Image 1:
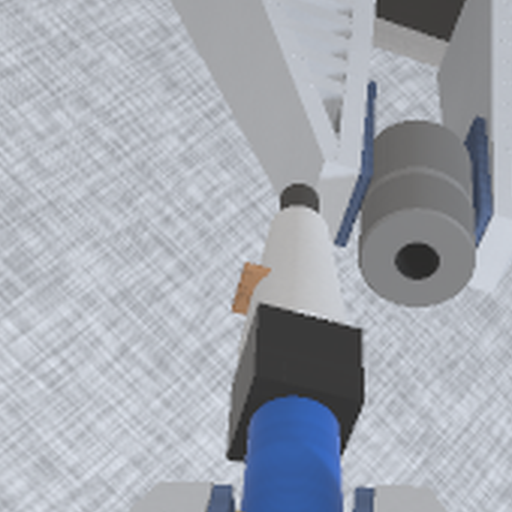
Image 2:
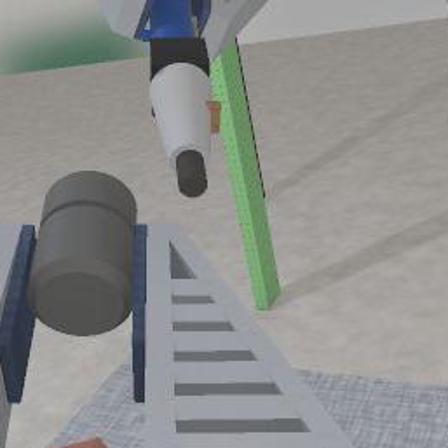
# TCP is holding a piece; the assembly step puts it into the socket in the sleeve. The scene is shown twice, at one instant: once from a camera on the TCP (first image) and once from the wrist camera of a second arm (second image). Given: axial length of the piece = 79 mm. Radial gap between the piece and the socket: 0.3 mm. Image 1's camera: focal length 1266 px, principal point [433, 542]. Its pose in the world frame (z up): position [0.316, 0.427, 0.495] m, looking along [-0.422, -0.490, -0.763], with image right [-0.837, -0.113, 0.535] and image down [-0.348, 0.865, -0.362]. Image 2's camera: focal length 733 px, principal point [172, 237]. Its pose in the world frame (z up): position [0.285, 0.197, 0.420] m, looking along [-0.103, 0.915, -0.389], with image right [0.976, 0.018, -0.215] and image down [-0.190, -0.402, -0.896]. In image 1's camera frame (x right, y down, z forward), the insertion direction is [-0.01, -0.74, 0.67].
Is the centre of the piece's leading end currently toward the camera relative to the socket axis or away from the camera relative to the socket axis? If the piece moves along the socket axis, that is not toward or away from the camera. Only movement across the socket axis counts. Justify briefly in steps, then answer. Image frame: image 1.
Image 1: tip at [299, 198], socket at [417, 261]
Image 2: tip at [193, 187], socket at [90, 208]
Let g be the gap along the axis, d the offset away from image 1's camera, and s the offset to the right in image 1
s ≈ -15.6 mm
In image 1 it looks -7.8 mm out along the axis: 0.58 g + 0.81 d + 0.06 s = -7.8
In image 2 it looks 5.5 mm out along the axis: 0.59 g - 0.8 d + 0.1 s = 5.5
Solving: g = 0.2 mm, d = -8.6 mm
=> Toward
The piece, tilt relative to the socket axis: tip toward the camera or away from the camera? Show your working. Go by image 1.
Tip at [299, 198]
50 mm back along its center line: [293, 466]
If it were straight, that would be at [270, 476]
The difference has a component of 10.6 px toward the camera
At about 7.08 px/mm, that's 10.6 / 7.08 = 1.5 mm
Its rear end leans asin(1.5 / 50) = 2° that way, so its tip points away from the camera
=> Away
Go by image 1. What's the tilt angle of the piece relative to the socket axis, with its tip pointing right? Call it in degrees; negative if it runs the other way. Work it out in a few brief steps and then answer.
Tip at [299, 198]
50 mm back along its center line: [293, 466]
If it were straight, that would be at [270, 476]
The difference has a component of 23.3 px right
At about 10.02 px/mm, that's 23.3 / 10.02 = 2.3 mm
Its rear end leans asin(2.3 / 50) = 3° that way, so its tip points left
=> -3
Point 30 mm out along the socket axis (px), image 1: [418, 413]
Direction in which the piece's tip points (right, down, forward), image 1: [-0.06, -0.72, 0.69]
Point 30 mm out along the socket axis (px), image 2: [100, 122]
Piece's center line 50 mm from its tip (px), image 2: [175, 51]
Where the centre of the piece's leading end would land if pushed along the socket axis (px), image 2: [193, 188]
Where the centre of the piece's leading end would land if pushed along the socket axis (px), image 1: [299, 197]
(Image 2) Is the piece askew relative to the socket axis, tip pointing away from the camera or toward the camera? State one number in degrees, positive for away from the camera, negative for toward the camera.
2
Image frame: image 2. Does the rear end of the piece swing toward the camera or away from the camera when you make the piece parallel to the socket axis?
Away
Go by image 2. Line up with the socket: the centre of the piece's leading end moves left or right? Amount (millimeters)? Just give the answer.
Left, 17.2 mm
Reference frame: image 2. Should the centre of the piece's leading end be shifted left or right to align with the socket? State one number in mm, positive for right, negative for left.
-17.2
